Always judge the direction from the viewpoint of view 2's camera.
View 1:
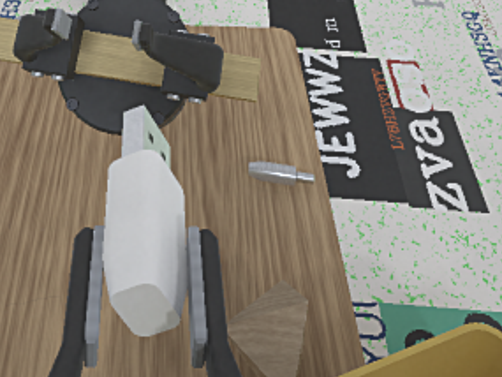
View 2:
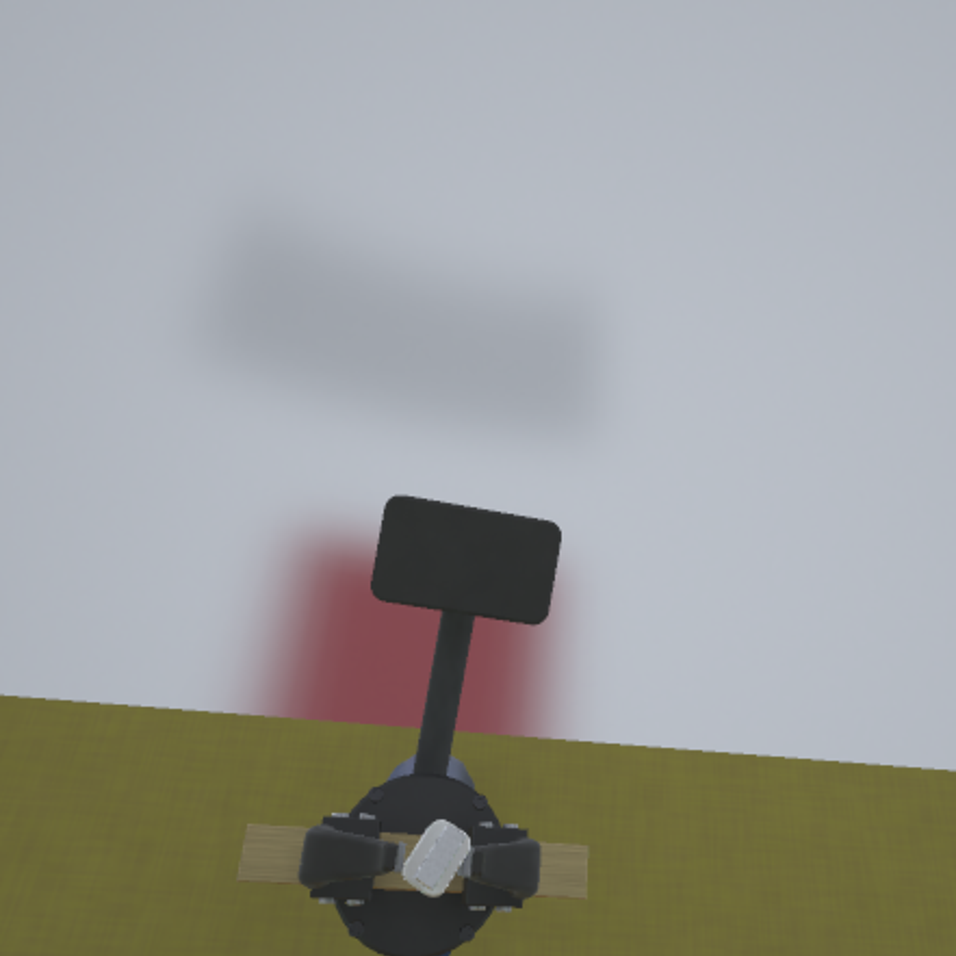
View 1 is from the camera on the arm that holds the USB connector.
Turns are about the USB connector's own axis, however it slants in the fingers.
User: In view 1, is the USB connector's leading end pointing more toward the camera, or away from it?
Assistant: away

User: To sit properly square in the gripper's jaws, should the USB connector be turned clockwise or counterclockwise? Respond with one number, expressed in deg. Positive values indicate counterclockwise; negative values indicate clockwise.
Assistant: +28.3
